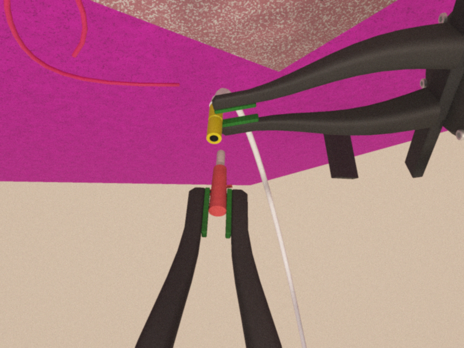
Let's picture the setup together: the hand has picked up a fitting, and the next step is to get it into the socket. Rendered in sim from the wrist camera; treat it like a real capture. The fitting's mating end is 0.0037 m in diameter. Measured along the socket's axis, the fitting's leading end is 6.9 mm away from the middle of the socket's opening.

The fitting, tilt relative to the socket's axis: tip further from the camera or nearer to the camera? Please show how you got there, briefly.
If it were straight, the fitting would be seen about 46° from end-on
It's seen about 43° from end-on
Its back end leans 46 - 43 = 3° nearer to the camera, so its tip points further from the camera
Answer: further
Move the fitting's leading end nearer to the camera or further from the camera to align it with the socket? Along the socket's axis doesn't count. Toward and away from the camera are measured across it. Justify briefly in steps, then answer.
Tip at (221, 152), socket at (213, 138)
Gap along the axis ≈ 6.9 mm
Pushed straight in, it lands at (221, 142)
Its miss has a component of 3.2 px further from the camera
Scale that way ≈ 1.55 px/mm
Offset = 3.2 / 1.55 = 2.1 mm
Answer: nearer
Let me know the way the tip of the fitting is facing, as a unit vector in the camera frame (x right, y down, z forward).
[0.02, -0.73, 0.68]
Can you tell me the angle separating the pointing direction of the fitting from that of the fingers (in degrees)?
5 degrees
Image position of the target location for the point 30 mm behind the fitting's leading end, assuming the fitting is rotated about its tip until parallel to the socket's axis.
(218, 207)
